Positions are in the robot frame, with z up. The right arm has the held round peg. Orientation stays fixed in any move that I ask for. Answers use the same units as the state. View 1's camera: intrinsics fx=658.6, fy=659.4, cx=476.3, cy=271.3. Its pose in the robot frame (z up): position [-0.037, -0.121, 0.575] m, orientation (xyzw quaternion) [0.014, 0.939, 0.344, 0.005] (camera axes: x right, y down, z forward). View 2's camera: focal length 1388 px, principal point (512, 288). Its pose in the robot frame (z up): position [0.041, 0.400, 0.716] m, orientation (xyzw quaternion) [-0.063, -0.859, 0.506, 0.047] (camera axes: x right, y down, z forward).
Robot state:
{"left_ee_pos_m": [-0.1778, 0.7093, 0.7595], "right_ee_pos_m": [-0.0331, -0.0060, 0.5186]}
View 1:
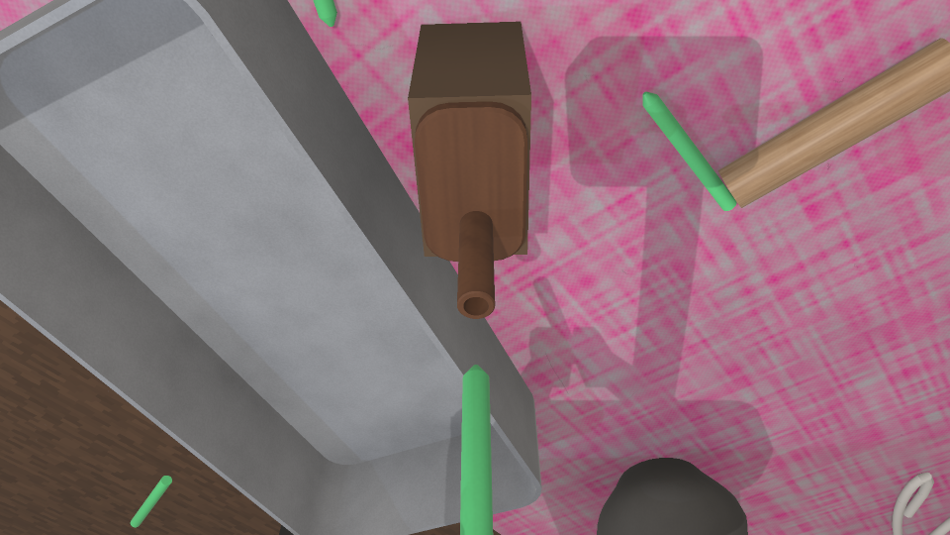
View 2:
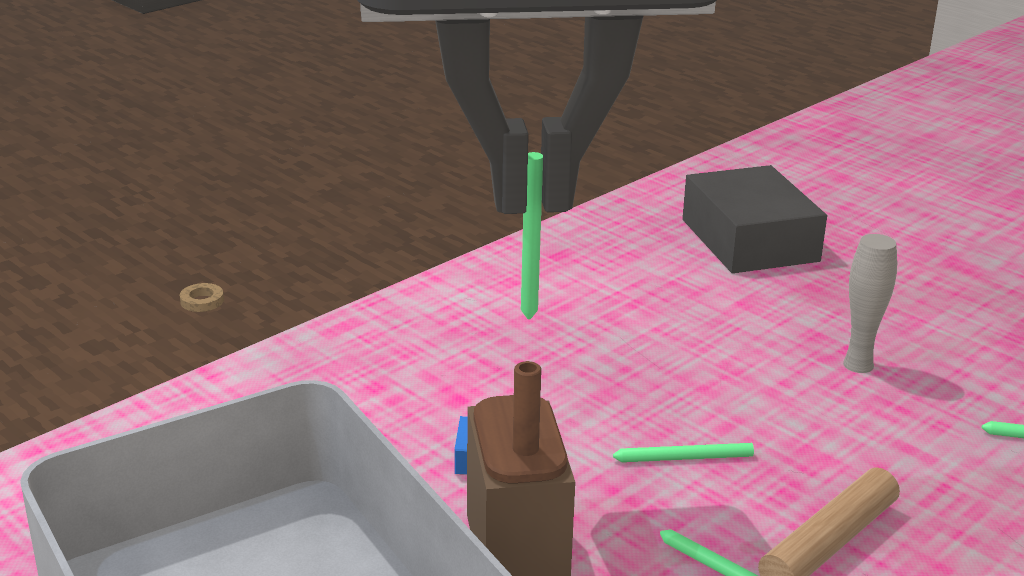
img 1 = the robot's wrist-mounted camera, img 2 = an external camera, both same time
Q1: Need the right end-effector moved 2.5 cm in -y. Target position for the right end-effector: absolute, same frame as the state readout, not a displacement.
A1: [-0.0331, -0.0310, 0.5186]
